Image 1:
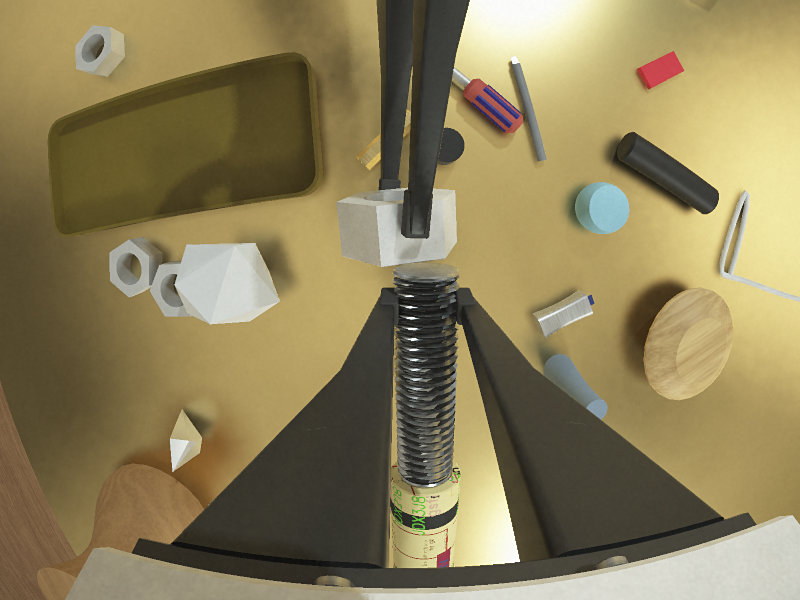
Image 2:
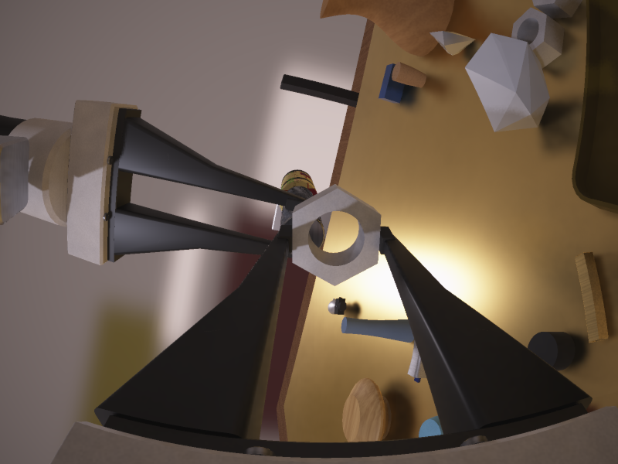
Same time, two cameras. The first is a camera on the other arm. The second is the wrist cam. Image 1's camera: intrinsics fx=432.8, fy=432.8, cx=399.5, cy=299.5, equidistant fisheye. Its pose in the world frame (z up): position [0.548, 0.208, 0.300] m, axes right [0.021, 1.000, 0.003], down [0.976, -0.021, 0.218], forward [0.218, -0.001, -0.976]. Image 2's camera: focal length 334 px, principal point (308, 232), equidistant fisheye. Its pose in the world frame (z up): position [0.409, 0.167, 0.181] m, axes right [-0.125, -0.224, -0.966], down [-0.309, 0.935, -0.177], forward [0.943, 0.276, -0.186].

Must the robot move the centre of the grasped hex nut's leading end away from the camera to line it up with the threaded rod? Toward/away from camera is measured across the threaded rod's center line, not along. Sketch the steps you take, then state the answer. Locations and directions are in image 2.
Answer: Image 2: leading end at (333, 228), threaded rod at (302, 235)
Image 1: leading end at (401, 249), threaded rod at (425, 269)
Let g be the gap along the axis, d the offset away from image 2's camera, and s the offset to the right in image 2
s ≈ 16.3 mm
In image 2 it looks -2.0 mm out along the axis: 0.31 g + 0.94 d - 0.15 s = -2.0
In image 1 it looks 7.5 mm out along the axis: 0.97 g + 0.11 d + 0.19 s = 7.5
Solving: g = 4.7 mm, d = -1.1 mm
=> Yes
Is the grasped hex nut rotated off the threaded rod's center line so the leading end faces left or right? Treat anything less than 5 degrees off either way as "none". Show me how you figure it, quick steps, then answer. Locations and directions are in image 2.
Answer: Leading end at (333, 228)
20 mm back along its center line: (336, 238)
If it were straight, that would be at (339, 241)
The difference has a component of 2.4 px left
At about 2.28 px/mm, that's 2.4 / 2.28 = 1.1 mm
Its tail end leans asin(1.1 / 20) = 3° that way, so its leading end points right
=> none
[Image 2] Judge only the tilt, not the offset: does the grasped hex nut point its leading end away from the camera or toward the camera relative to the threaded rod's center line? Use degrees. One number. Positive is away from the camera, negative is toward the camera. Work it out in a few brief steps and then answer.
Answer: Leading end at (333, 228)
20 mm back along its center line: (336, 238)
If it were straight, that would be at (339, 241)
The difference has a component of 3.4 px toward the camera
At about 2.15 px/mm, that's 3.4 / 2.15 = 1.6 mm
Its tail end leans asin(1.6 / 20) = 5° that way, so its leading end points away from the camera
=> +5
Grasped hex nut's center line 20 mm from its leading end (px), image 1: (397, 196)
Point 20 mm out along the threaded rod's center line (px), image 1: (425, 211)
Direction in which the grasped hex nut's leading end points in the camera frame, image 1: [0.07, 0.93, 0.37]
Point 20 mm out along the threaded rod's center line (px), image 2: (303, 249)
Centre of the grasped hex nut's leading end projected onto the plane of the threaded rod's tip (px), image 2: (332, 226)
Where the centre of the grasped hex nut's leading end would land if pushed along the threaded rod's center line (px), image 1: (401, 261)
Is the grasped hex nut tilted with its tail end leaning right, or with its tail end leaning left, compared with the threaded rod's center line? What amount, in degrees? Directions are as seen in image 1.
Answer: Left, 3 degrees
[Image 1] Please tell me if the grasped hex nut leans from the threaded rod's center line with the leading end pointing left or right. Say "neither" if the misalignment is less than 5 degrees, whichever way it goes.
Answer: neither
